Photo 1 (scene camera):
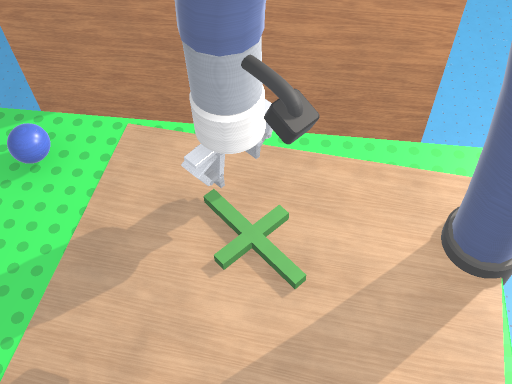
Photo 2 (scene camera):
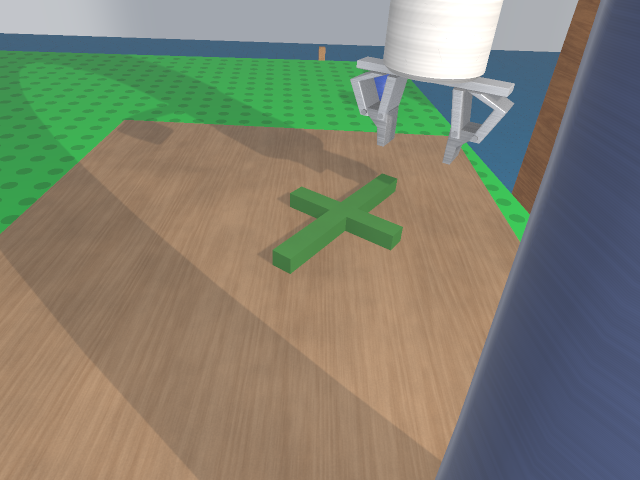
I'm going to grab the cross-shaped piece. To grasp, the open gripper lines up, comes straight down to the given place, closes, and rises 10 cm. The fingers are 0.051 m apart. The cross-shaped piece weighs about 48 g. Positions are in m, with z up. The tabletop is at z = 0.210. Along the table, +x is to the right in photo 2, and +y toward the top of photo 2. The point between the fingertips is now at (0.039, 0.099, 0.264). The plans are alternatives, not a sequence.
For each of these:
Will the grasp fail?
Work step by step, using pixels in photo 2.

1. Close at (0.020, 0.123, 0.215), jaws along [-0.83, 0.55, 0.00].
Open fingertips: (360, 179) and (408, 195)
Their height above the table: 0.005 m
Way in: clear.
The fingers overlap it by 0.009 m from their tips.
Width at the pads: 0.016 m
Once gripped, the pads press on it head-on.
Weight: about 48 g
Center of mass: (343, 216), 0.071 m horizontally from the middle of where it's gripped
The pads can hold that.
Answer: No.

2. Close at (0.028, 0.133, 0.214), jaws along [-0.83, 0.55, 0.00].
Open fingertips: (367, 175) and (414, 190)
Their height above the table: 0.004 m
Way in: clear.
The fingers overlap it by 0.009 m from their tips.
Width at the pads: 0.016 m
Once gripped, the pads press on it head-on.
Weight: about 48 g
Center of mass: (343, 216), 0.077 m horizontally from the middle of where it's gripped
The pads can hold that.
Answer: No.

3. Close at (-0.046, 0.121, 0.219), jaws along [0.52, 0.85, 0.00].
Open fingertips: (298, 192) and (327, 171)
Their height above the table: 0.009 m
Way in: a finger hits the cross-shaped piece at (294, 190).
Answer: Yes.

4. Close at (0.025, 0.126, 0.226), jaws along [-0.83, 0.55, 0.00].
Open fingertips: (365, 167) and (415, 183)
Their height above the table: 0.016 m
Way in: clear.
Between the pads: nothing. They close 0.003 m short of it.
Answer: Yes.

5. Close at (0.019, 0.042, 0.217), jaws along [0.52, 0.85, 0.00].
Open fingertips: (381, 249) and (407, 219)
Their height above the table: 0.007 m
Way in: clear.
The fingers overlap it by 0.006 m from their tips.
Width at the pads: 0.016 m
Once gripped, the pads press on it head-on.
Weight: about 48 g
Center of mass: (343, 216), 0.044 m horizontally from the middle of where it's gripped
The pads can hold that.
Answer: No.
